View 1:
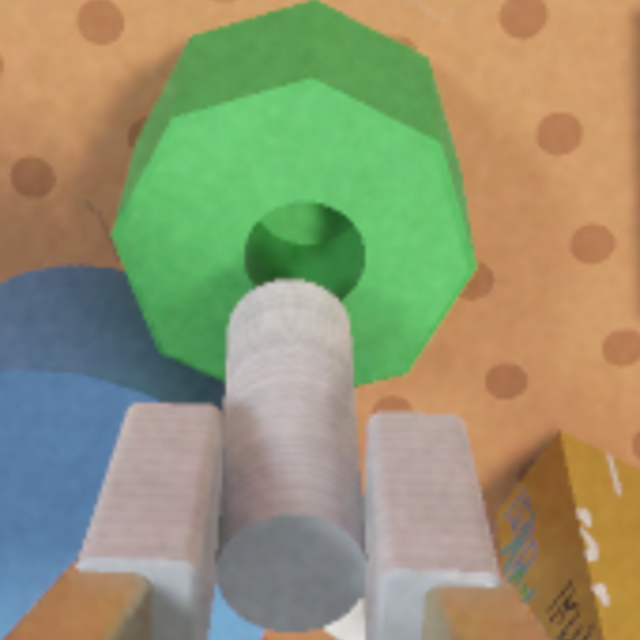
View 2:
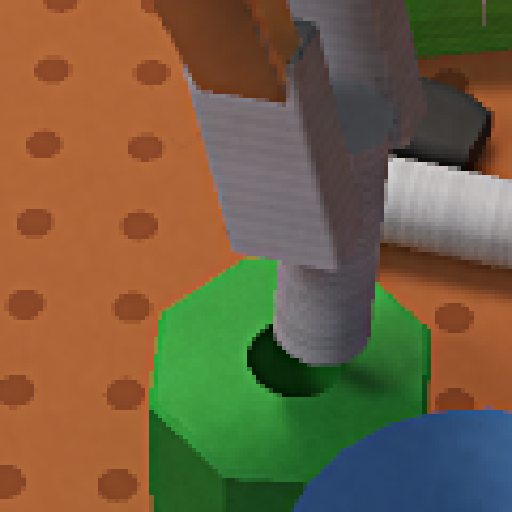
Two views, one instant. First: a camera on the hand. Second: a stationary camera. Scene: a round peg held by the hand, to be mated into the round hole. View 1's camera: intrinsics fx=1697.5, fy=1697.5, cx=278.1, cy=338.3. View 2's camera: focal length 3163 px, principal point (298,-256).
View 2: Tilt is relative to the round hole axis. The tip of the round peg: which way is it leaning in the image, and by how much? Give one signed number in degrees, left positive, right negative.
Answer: 2°

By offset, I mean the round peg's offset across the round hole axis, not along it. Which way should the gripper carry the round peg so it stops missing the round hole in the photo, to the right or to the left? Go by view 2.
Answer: It should carry it to the left.

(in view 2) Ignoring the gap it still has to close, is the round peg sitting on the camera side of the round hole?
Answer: Yes

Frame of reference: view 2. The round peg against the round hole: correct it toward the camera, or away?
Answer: away

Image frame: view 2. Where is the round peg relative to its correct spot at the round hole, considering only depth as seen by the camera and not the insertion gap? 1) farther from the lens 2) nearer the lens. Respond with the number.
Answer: 2
